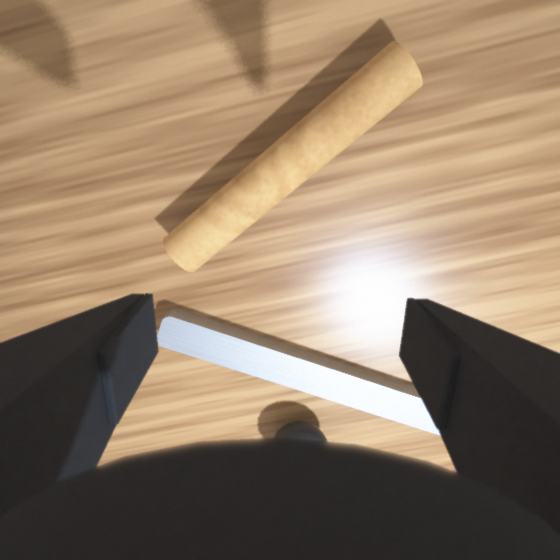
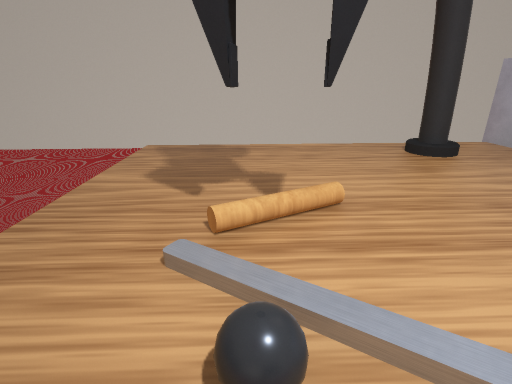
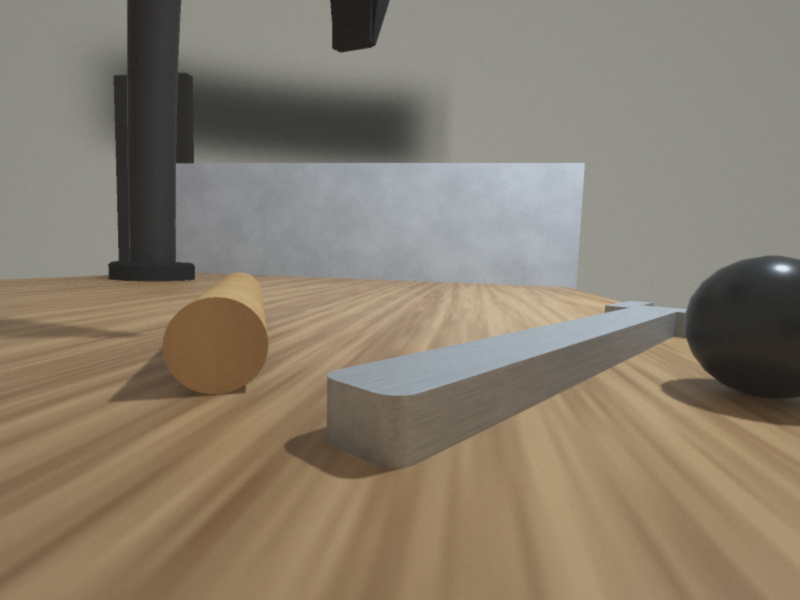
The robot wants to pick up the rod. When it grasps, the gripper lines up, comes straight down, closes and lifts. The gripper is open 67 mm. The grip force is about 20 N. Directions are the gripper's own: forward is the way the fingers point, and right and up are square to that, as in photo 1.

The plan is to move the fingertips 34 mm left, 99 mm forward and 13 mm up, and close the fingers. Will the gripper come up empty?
Yes.
